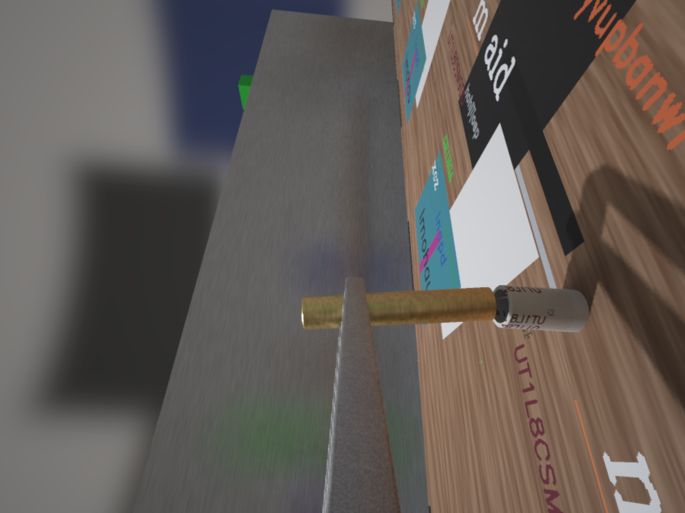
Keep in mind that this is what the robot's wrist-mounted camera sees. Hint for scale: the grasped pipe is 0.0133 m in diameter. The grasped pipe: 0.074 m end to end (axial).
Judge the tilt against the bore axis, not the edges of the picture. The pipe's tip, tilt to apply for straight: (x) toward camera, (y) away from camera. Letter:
y
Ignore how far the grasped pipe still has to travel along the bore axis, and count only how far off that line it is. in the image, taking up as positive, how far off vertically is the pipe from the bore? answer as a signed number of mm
+0.7 mm
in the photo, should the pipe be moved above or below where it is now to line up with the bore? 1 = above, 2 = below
2
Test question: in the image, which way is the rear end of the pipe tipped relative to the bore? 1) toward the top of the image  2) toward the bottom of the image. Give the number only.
2
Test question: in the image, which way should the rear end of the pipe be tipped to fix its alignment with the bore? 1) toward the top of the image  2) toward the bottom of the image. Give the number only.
1
